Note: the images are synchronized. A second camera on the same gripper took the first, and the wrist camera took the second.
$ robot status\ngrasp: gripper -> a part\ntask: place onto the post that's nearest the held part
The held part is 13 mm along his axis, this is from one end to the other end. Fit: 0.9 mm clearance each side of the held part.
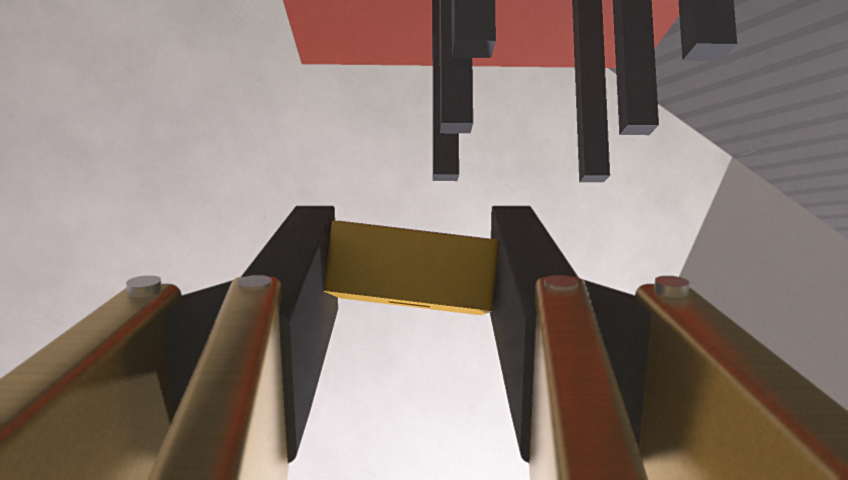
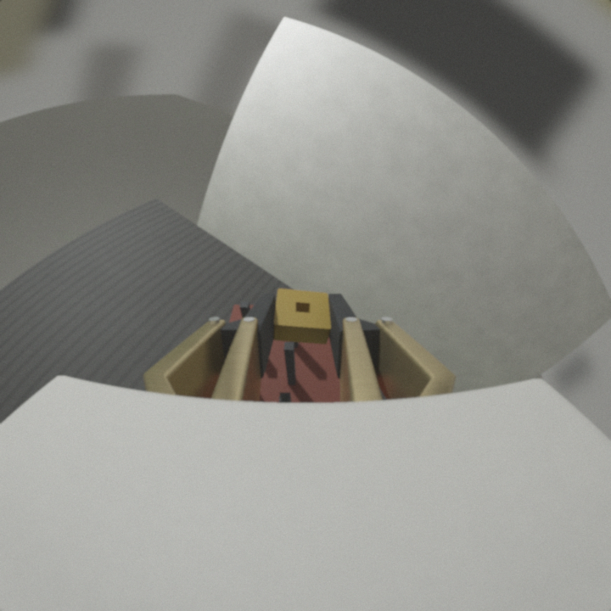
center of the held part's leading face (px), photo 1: (416, 239)
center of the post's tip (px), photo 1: (456, 128)
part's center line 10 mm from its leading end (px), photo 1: (410, 289)
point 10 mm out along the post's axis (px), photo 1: (456, 175)
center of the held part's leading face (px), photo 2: (300, 323)
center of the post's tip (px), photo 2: (288, 345)
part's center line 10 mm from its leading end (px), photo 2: (302, 311)
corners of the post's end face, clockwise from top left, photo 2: (284, 341), (294, 342), (293, 349), (283, 349)
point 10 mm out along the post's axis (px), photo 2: (288, 336)
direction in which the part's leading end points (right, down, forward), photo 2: [-0.12, 0.74, 0.66]
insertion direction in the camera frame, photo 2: [0.00, 0.70, 0.72]
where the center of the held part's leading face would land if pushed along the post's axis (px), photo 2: (300, 345)
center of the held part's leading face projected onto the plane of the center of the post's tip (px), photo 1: (417, 128)

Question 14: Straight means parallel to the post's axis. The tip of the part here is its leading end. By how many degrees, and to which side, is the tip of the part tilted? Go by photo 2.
7° to the left

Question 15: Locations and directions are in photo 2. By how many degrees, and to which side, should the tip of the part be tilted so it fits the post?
7° to the right

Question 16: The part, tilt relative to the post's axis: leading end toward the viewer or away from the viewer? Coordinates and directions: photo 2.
toward

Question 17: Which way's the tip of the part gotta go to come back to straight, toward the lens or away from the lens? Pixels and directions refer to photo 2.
Away

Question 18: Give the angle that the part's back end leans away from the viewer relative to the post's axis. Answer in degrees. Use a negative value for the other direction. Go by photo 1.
4

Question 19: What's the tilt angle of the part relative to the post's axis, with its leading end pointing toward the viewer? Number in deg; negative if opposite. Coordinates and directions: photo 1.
4
